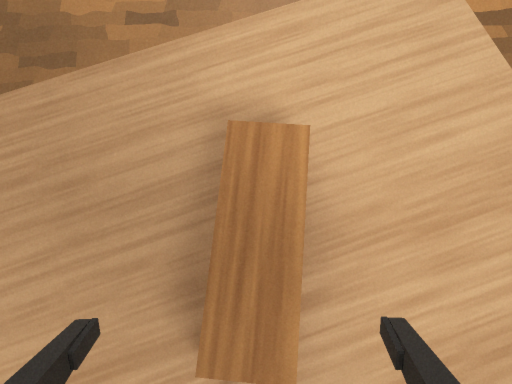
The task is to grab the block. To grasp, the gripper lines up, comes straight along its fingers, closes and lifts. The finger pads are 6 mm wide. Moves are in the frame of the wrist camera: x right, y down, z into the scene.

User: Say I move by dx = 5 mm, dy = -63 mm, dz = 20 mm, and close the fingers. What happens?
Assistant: The fingers miss it, and close on air.
